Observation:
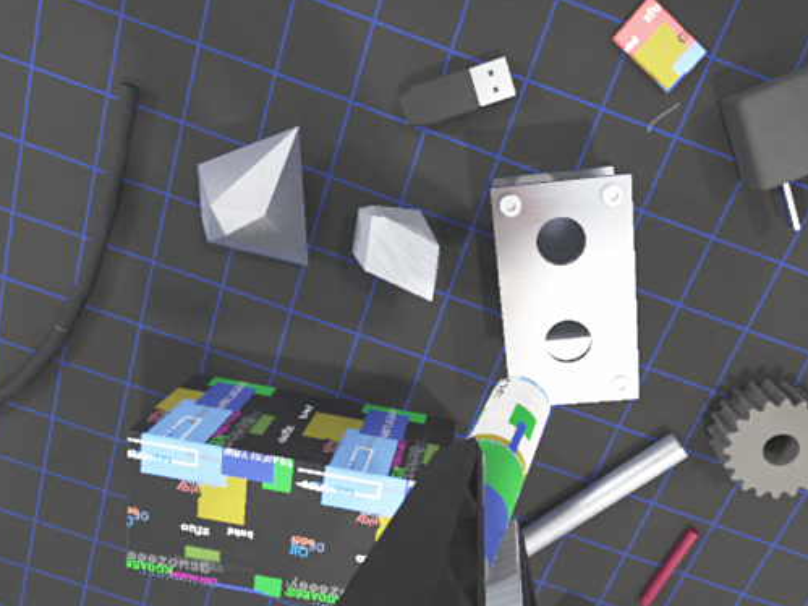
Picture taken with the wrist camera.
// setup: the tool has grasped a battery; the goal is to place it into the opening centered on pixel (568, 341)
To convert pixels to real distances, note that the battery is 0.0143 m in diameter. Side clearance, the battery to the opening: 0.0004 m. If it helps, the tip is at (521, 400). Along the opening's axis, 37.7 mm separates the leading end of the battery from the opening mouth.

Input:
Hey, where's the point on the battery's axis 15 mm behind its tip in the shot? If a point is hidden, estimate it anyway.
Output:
(505, 436)
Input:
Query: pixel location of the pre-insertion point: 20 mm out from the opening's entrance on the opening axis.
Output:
(576, 369)
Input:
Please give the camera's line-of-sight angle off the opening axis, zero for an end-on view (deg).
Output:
24
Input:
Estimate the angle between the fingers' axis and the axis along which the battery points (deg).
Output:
18
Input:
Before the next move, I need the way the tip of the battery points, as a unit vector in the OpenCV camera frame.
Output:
[0.32, -0.33, 0.89]
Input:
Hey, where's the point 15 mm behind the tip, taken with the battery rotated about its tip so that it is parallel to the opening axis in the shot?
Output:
(524, 433)
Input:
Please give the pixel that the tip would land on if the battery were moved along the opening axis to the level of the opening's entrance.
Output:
(517, 341)
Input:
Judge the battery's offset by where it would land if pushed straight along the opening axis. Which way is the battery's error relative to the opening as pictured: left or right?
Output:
Left
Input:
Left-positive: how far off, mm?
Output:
15.5 mm
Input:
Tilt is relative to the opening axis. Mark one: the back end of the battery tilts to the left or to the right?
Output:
left
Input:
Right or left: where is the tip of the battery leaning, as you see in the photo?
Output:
right
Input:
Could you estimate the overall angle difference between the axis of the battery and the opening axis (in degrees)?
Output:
17
